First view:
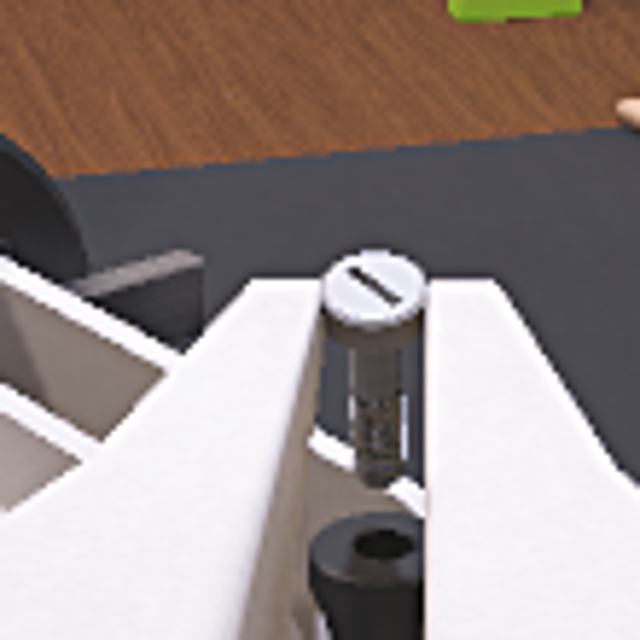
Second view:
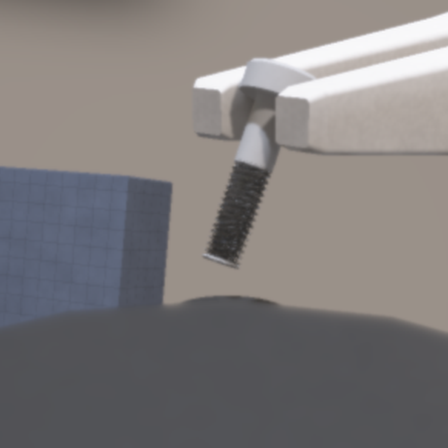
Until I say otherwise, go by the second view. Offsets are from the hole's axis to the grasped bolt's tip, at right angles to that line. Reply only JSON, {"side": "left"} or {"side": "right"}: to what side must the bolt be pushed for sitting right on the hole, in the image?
{"side": "right"}
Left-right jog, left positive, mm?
-1.3 mm
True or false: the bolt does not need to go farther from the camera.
False
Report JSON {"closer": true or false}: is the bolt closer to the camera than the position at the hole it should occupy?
{"closer": true}
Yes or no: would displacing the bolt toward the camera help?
No
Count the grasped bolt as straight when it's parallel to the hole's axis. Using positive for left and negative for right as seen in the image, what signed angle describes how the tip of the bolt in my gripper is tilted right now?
18°
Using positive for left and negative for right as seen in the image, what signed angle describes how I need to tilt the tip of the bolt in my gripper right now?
-18°
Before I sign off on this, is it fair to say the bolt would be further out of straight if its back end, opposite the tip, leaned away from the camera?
Yes
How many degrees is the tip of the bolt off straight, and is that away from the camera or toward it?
16°, toward the camera
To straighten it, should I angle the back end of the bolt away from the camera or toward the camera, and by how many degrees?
Toward the camera, 16 degrees
